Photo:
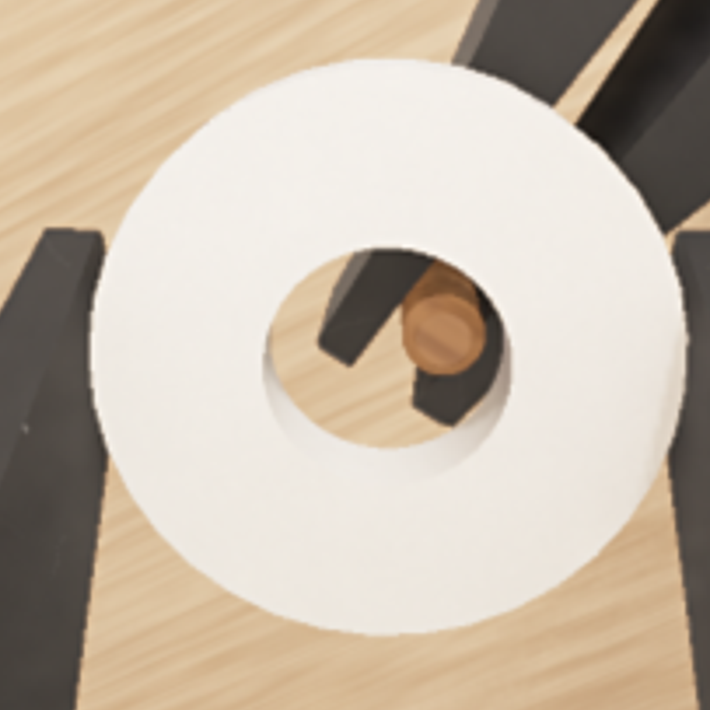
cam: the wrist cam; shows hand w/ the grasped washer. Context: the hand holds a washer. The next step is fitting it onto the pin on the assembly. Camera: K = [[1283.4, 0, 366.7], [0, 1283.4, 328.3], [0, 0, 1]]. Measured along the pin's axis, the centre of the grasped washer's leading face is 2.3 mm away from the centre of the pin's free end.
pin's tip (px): (443, 339)
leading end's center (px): (387, 340)
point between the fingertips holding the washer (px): (387, 286)
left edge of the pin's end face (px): (416, 341)
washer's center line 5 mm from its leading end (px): (387, 361)
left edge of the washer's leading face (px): (114, 360)
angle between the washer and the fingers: 29°
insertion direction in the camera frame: [0.02, -0.28, 0.96]
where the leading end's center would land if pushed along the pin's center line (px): (387, 330)
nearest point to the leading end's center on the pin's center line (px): (445, 349)
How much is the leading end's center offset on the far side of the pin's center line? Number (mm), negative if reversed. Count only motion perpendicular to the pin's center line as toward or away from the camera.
-1.0
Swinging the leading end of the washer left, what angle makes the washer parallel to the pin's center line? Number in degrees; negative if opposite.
0
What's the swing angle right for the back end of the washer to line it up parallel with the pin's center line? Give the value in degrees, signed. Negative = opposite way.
0
